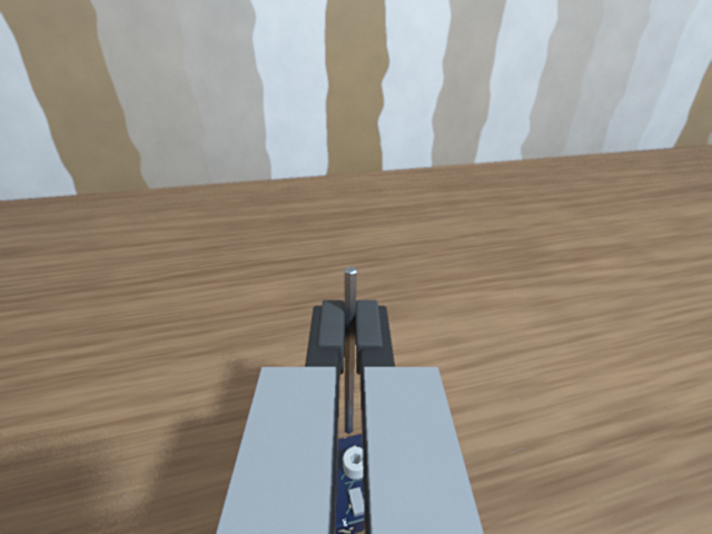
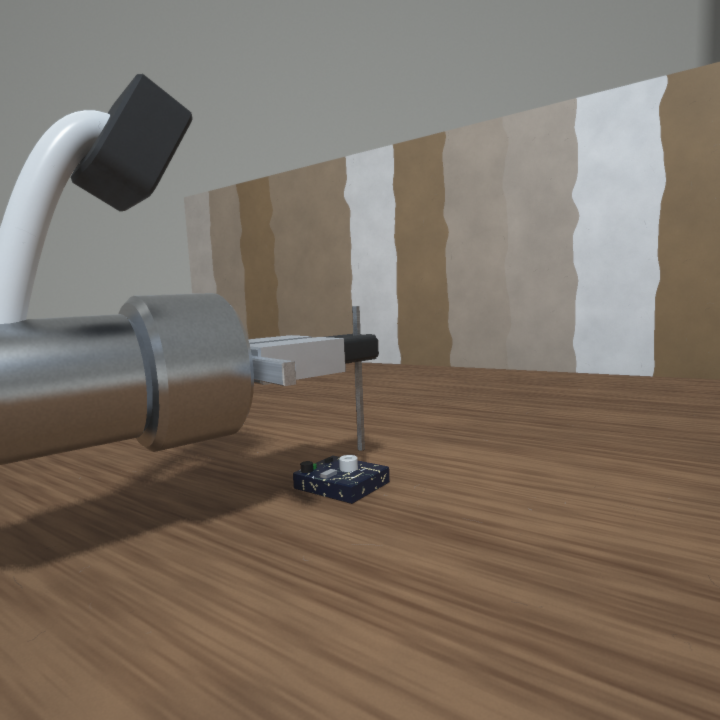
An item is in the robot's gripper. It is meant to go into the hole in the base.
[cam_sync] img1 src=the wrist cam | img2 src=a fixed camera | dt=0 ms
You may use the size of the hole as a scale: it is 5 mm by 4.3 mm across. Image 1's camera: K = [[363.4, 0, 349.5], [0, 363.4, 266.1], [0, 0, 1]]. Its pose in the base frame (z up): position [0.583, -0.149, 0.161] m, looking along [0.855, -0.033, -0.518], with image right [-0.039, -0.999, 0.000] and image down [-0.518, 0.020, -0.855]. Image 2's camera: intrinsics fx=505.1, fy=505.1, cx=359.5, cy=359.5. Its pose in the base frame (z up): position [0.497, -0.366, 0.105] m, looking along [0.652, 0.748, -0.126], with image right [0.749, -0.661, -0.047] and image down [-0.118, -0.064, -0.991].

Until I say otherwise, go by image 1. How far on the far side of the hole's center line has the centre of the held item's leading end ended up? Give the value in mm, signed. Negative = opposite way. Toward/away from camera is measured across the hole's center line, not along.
12

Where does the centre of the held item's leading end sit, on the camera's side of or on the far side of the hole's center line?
far side

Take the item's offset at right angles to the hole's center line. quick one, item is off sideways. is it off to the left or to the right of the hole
to the left

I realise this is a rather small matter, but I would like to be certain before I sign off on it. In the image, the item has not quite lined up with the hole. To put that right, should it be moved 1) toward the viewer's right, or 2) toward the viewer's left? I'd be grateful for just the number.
1
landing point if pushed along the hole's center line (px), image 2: (361, 451)
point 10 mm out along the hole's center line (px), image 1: (355, 443)
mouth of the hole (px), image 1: (355, 458)
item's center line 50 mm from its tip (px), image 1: (349, 344)
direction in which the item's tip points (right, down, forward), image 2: [0.04, 0.99, 0.13]
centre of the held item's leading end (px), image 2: (361, 449)
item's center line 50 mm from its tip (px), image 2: (358, 364)

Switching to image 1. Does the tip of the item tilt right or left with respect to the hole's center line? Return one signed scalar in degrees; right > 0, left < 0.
-1

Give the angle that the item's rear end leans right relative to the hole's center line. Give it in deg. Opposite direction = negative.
1
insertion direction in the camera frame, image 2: [0.05, 0.99, 0.13]
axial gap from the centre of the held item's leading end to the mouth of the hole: 1 mm
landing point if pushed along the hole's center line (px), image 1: (348, 431)
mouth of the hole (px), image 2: (348, 457)
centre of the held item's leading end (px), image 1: (348, 430)

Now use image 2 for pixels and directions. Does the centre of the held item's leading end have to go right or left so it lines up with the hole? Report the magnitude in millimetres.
left, 8 mm

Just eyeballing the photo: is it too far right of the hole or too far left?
It's too far right.
